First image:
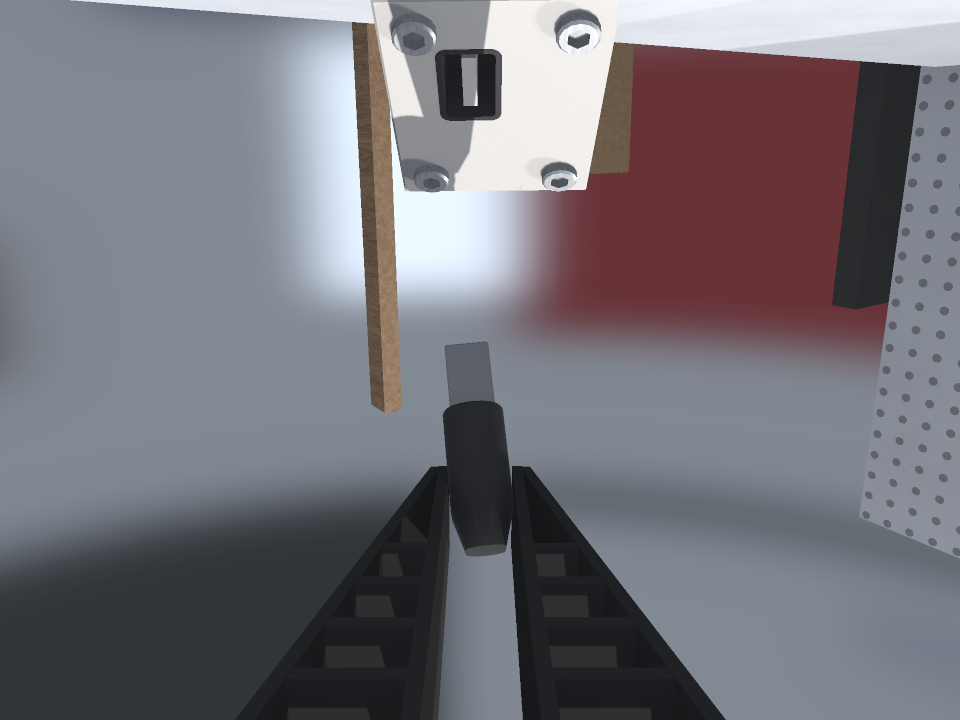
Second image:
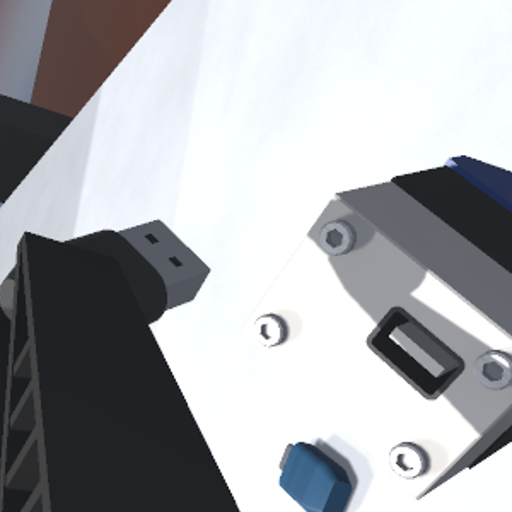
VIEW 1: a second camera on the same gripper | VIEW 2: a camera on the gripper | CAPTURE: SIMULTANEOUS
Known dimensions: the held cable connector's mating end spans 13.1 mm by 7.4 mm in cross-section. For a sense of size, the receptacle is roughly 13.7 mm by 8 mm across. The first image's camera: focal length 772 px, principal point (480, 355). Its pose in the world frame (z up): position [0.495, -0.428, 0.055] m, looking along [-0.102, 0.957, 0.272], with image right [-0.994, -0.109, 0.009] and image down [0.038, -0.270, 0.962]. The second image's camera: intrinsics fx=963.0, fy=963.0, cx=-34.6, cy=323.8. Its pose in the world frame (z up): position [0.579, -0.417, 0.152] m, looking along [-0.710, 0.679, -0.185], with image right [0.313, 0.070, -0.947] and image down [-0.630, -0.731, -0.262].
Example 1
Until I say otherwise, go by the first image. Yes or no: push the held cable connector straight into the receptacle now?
No. Swing the held cable connector's back end 6° left, pivoting on its leading end. Move the held cable connector 31.7 mm to the near side. Then slide it straight in.

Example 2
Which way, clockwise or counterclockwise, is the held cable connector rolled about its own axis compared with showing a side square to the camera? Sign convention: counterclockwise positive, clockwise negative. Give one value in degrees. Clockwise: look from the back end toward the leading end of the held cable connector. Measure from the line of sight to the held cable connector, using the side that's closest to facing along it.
-1
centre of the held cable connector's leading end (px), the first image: (466, 357)
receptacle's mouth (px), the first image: (469, 86)
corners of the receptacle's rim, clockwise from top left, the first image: (441, 54), (495, 53), (495, 116), (446, 116)
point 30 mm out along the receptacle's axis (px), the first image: (468, 255)
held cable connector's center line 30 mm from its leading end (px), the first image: (483, 527)
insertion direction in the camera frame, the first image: [0.00, -0.92, 0.39]
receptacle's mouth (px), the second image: (413, 353)
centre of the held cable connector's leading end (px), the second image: (176, 259)
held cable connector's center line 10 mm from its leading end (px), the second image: (134, 273)
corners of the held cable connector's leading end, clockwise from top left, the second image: (159, 217), (212, 269), (193, 301), (142, 250)
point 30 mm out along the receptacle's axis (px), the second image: (320, 395)
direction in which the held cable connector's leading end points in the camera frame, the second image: [0.79, -0.26, 0.55]
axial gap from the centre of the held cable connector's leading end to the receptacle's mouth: 32.2 mm
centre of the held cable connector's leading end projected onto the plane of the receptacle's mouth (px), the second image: (284, 232)
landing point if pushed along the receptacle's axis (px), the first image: (467, 203)

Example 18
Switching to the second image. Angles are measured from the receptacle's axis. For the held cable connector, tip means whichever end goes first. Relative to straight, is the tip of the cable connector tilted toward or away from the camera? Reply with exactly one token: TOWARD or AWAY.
TOWARD

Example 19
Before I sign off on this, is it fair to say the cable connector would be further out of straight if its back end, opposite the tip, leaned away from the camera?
Yes
